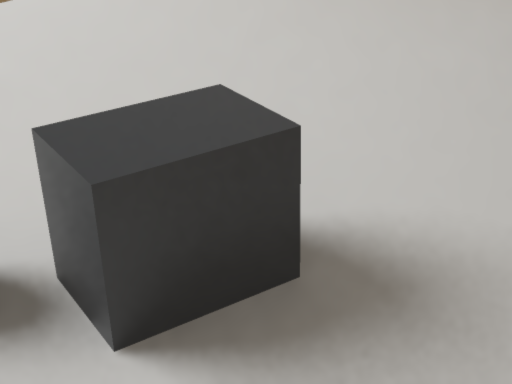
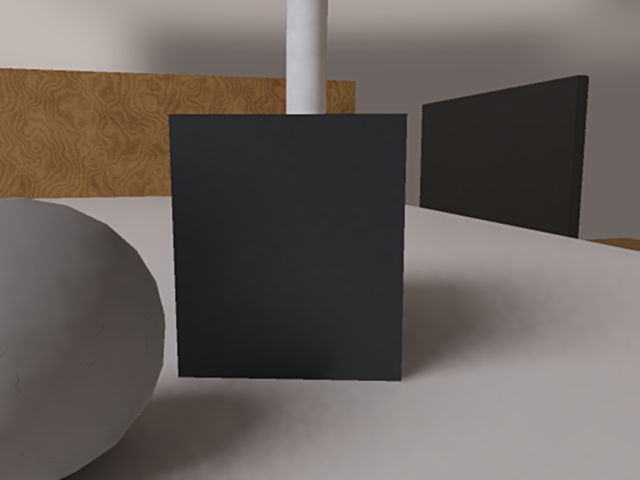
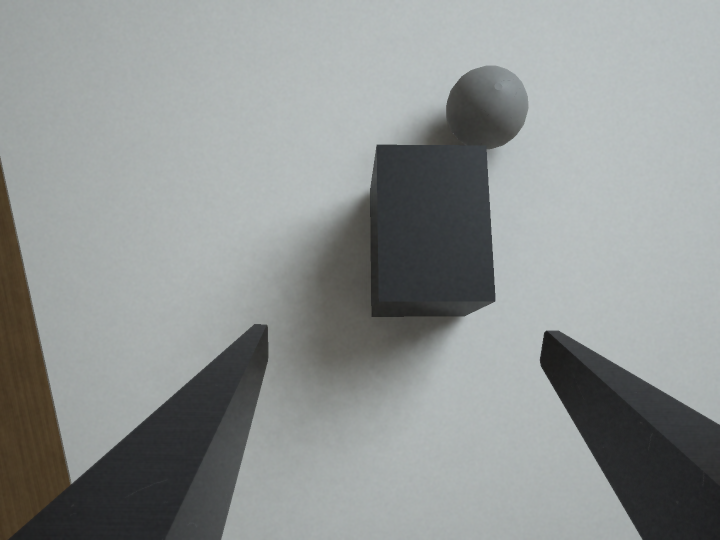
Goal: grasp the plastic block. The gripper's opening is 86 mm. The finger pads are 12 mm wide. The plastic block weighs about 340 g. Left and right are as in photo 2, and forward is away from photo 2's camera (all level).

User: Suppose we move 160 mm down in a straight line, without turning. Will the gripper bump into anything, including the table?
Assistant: No.
